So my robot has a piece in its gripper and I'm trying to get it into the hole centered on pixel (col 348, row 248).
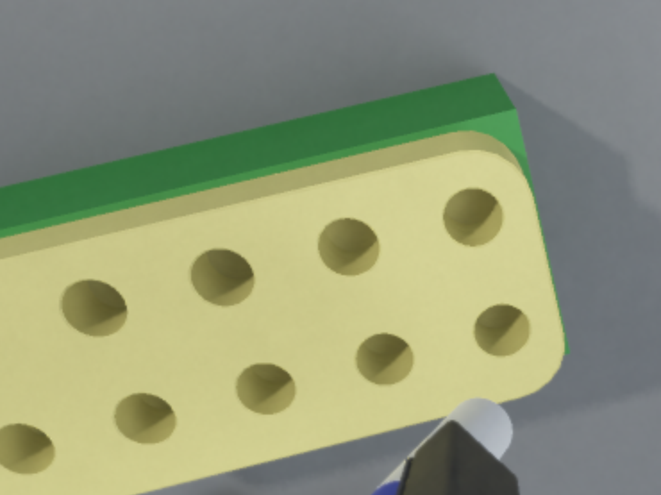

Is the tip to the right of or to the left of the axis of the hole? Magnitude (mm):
22.1 mm right

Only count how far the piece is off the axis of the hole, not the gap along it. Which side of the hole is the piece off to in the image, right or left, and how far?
Right, 22.1 mm

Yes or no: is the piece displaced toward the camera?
No

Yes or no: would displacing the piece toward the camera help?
Yes
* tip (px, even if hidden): (481, 428)
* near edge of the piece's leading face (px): (483, 398)
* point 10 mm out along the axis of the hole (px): (345, 265)
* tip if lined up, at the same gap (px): (335, 317)
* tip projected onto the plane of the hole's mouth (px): (469, 344)
